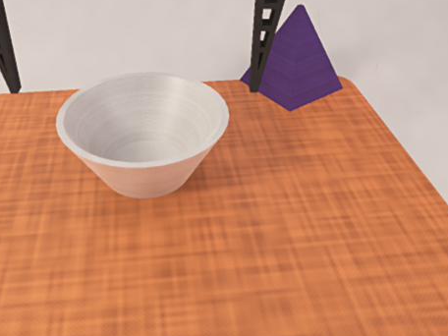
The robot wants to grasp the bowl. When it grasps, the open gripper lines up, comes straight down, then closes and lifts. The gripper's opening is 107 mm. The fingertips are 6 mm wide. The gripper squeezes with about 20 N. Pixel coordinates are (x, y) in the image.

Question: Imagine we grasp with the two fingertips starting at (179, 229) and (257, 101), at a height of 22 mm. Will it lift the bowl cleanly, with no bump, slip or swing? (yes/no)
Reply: no
